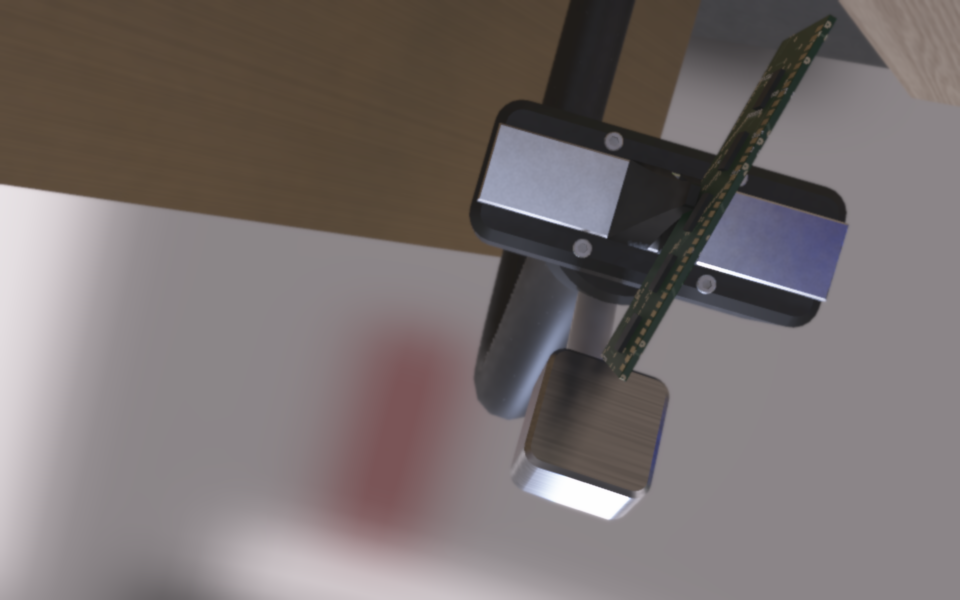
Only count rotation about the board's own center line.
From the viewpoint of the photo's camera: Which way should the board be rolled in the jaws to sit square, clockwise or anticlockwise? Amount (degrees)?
anticlockwise, 13.3 degrees
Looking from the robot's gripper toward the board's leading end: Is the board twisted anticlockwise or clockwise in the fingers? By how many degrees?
anticlockwise, 13.3 degrees
